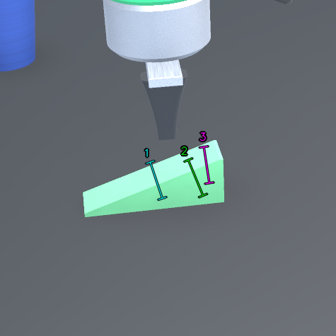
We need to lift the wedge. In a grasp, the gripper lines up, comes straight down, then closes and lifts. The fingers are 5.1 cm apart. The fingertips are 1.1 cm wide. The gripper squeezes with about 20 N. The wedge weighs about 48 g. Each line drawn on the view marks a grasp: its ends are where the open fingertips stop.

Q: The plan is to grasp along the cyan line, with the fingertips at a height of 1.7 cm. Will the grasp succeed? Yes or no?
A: Yes
